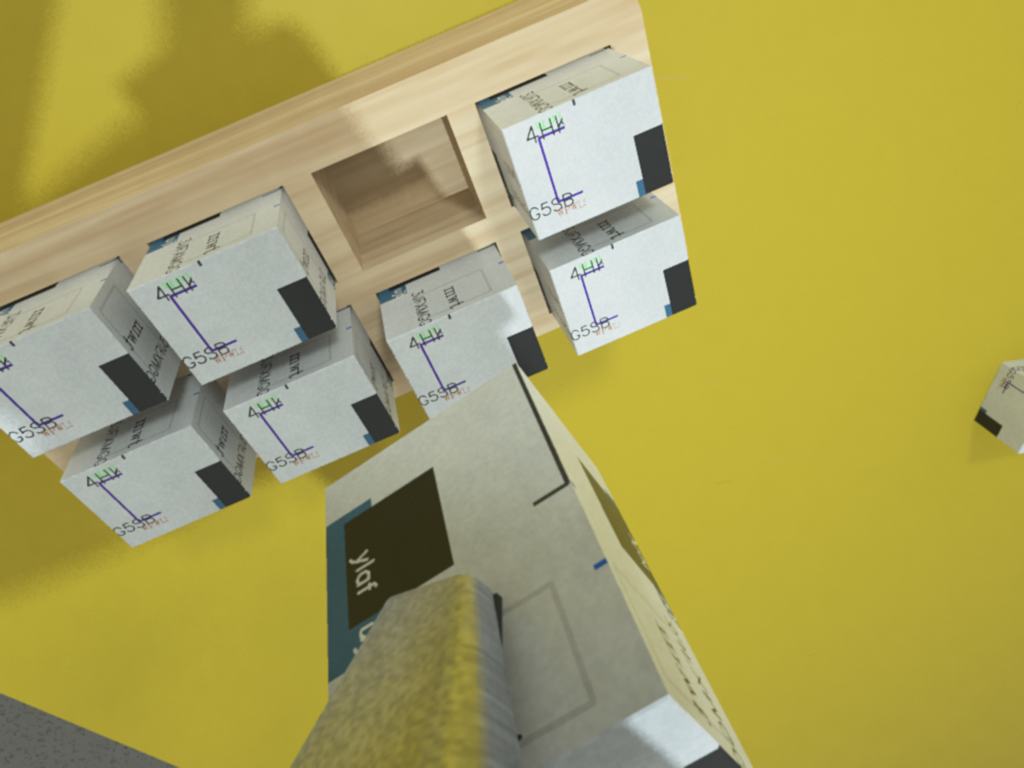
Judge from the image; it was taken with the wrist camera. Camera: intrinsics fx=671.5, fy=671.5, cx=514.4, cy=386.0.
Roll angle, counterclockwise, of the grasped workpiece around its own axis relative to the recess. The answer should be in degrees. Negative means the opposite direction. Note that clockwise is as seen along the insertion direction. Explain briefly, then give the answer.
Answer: Across its leading end, its midline runs from [380, 532] to [559, 418]
Matched to the recess, that would run from [368, 519] to [567, 433]
So it's rolled about 12° counterclockwise
So: 12
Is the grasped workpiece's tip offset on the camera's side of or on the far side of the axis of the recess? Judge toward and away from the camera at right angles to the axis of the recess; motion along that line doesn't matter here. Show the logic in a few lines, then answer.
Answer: Leading end at [468, 476], recess at [402, 196]
Gap along the axis ≈ 85.7 mm
Pushed straight in, it lands at [406, 254]
Its miss has a component of 57.1 px away from the camera
Scale that way ≈ 3.92 px/mm
Offset = 57.1 / 3.92 = 14.6 mm
So: Far side
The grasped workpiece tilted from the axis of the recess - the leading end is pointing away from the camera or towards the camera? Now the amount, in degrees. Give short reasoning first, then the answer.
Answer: Leading end at [468, 476]
30 mm back along its center line: [515, 648]
If it were straight, that would be at [515, 648]
The difference has a component of 0.0 px towards the camera
At about 5.12 px/mm, that's 0.0 / 5.12 = 0.0 mm
Its rear end leans asin(0.0 / 30) = 0° that way
So: 0 degrees
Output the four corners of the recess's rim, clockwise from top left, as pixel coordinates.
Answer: [310, 173], [446, 114], [486, 218], [363, 271]
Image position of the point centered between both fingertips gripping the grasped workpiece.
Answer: [523, 659]
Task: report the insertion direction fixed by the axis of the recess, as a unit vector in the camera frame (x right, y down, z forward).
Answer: [-0.24, -0.55, 0.80]
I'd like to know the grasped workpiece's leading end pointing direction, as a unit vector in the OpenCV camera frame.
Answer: [-0.24, -0.55, 0.80]
